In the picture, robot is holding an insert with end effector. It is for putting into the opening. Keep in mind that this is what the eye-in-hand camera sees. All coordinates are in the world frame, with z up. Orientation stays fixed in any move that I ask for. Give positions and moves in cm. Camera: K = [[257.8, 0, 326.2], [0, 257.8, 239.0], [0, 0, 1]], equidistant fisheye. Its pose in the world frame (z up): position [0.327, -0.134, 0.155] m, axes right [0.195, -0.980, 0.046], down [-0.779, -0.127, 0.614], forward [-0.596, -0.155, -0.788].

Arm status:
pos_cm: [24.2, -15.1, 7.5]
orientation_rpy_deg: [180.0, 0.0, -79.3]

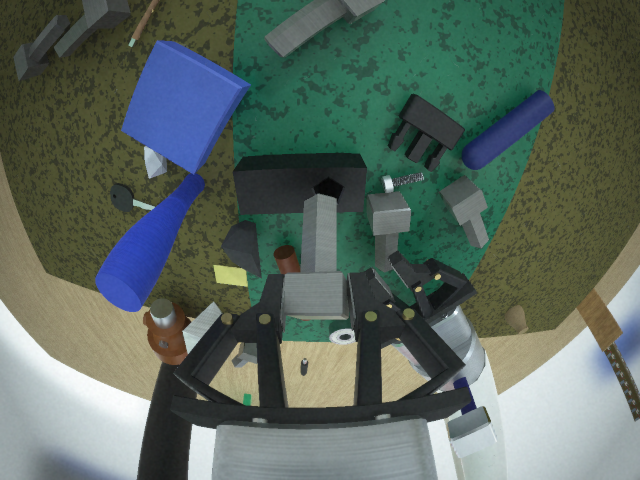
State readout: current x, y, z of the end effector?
[24.2, -15.1, 7.5]
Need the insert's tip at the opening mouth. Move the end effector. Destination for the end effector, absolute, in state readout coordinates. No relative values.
[24.0, -15.6, 6.1]
